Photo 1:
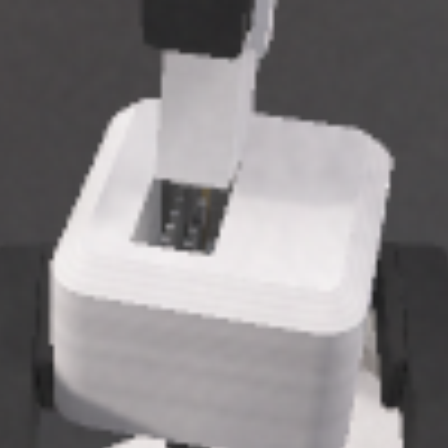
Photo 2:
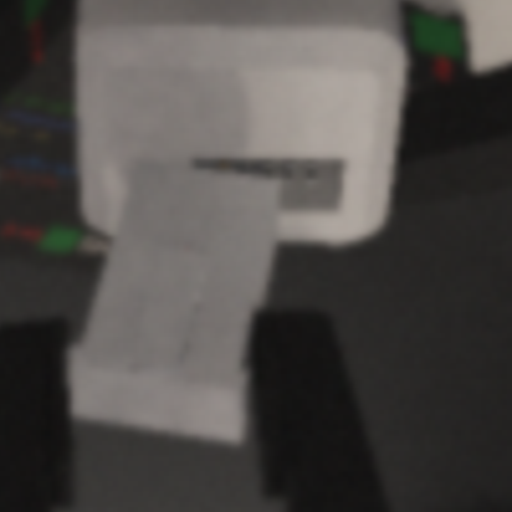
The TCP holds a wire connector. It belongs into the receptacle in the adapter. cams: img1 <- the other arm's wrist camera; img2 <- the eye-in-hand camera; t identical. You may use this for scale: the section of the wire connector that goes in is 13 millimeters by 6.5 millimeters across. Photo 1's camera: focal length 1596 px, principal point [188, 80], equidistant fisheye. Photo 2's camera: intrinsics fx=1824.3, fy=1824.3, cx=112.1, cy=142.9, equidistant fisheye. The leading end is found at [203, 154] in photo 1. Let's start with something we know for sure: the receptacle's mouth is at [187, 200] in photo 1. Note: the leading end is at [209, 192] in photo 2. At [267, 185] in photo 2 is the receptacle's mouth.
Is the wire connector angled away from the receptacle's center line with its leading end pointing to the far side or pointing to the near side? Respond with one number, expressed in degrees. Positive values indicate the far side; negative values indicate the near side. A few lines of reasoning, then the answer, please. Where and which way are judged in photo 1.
Leading end at [203, 154]
10 mm back along its center line: [213, 51]
If it were straight, that would be at [209, 60]
The difference has a component of 11.0 px to the far side
At about 6.26 px/mm, that's 11.0 / 6.26 = 1.8 mm
Its back end leans asin(1.8 / 10) = 10° that way, so its leading end points to the near side
=> -10
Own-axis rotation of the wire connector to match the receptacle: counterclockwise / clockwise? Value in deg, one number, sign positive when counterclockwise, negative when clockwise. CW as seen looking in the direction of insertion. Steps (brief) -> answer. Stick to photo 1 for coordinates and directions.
Across its leading end, its midline runs from [168, 149] to [239, 159]
Matched to the receptacle, that would run from [168, 149] to [239, 160]
So it's rolled about 1° counterclockwise
=> -1
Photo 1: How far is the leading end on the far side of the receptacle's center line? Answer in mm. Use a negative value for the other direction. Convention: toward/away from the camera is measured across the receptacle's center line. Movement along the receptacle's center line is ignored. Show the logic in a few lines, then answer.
Photo 1: leading end at [203, 154], receptacle at [187, 200]
Photo 2: leading end at [209, 192], receptacle at [267, 185]
Let g be the gap along the axis, d the offset away from photo 1's camera, and s the offset to the right in photo 1
s ≈ 1.2 mm
In photo 1 it looks 4.2 mm out along the axis: 0.79 g + 0.61 d = 4.2
In photo 2 it looks -5.3 mm across the axis (right is positive): -0.99 d - 0.1 s = -5.3
Solving: g = 1.3 mm, d = 5.2 mm
=> 5.2
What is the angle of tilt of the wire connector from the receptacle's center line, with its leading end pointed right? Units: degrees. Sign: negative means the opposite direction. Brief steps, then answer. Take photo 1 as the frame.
Leading end at [203, 154]
10 mm back along its center line: [213, 51]
If it were straight, that would be at [209, 60]
The difference has a component of 3.7 px right
At about 11.6 px/mm, that's 3.7 / 11.6 = 0.3 mm
Its back end leans asin(0.3 / 10) = 2° that way, so its leading end points left
=> -2
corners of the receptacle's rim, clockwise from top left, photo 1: [163, 149], [240, 161], [212, 255], [129, 242]
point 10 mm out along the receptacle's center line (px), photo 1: [192, 106]
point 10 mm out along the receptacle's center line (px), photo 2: [269, 269]
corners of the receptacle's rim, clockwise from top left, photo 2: [193, 157], [345, 159], [339, 213], [192, 211]
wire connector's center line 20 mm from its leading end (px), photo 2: [164, 365]
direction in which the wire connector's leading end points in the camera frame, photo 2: [0.22, -0.70, 0.68]
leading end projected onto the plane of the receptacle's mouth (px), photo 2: [209, 182]
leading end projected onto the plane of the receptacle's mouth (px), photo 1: [203, 165]
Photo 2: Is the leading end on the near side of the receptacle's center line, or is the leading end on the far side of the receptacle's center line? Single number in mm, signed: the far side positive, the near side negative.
-0.6
